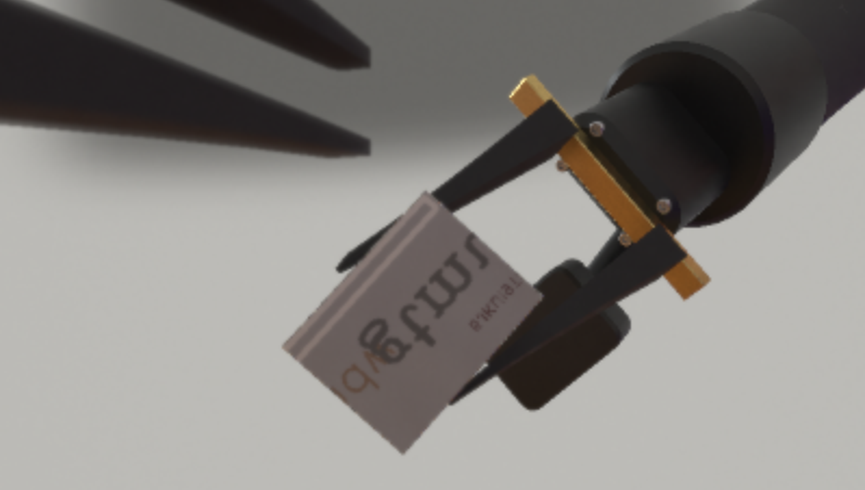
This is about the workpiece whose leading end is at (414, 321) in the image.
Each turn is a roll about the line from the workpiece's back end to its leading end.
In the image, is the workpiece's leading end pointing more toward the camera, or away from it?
Toward
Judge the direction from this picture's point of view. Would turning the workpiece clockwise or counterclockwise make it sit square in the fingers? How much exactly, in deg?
8 deg clockwise
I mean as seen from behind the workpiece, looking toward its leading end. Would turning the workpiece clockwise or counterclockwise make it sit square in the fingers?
Counterclockwise
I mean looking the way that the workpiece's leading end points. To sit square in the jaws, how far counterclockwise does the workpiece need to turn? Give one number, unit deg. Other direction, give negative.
8
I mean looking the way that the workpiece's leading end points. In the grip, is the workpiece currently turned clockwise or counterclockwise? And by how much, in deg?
8 deg clockwise
